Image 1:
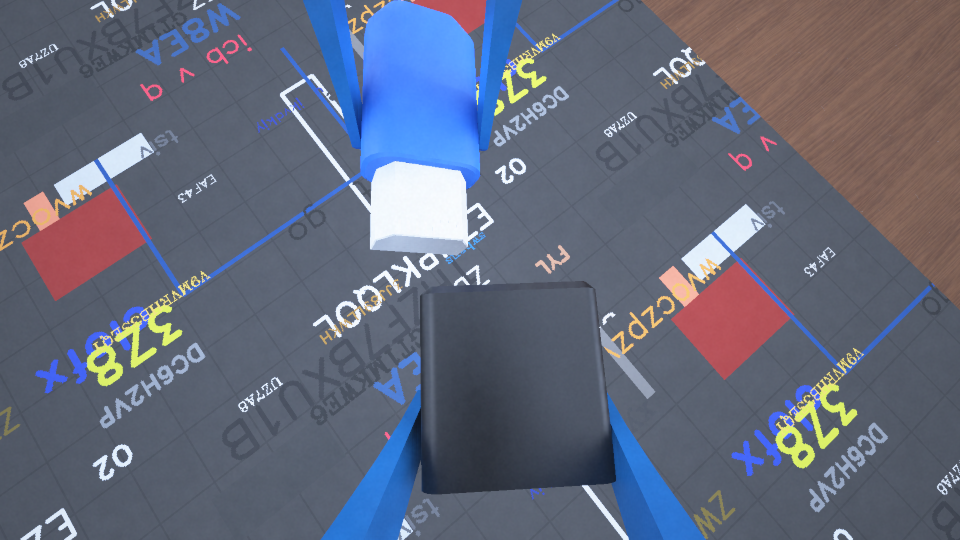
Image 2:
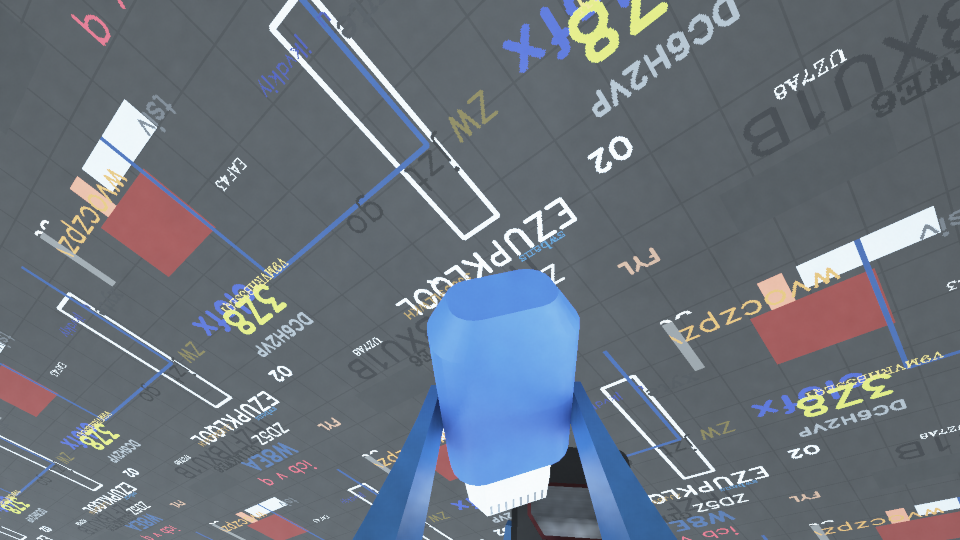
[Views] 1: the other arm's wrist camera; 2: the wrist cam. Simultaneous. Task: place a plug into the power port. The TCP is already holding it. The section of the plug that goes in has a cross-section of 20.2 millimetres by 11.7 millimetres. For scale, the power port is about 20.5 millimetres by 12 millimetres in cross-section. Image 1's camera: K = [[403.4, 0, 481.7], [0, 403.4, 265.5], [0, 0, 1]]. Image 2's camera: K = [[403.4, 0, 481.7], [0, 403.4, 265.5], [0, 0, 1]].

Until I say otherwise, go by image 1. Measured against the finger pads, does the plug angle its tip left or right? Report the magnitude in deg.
0 degrees
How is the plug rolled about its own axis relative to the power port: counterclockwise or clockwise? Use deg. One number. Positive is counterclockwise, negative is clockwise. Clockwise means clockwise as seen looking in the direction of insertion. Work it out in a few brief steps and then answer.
Across its tip, its midline runs from (374, 242) to (466, 248)
Matched to the power port, that would run from (374, 247) to (469, 244)
So it's rolled about 21° counterclockwise
Answer: 21
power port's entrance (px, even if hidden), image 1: (497, 294)
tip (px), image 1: (422, 245)
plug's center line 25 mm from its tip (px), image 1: (421, 140)
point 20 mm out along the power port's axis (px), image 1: (493, 205)
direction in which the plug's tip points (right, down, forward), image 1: [0.04, 0.97, -0.24]
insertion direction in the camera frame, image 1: [0.04, 0.97, -0.24]
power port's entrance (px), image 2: (572, 510)
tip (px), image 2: (508, 483)
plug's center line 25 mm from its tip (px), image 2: (506, 416)
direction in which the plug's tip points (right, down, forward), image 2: [0.06, 0.84, 0.54]
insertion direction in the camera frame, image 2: [0.06, 0.84, 0.54]
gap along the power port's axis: 11.2 mm
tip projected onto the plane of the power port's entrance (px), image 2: (509, 507)
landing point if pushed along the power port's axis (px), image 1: (422, 297)
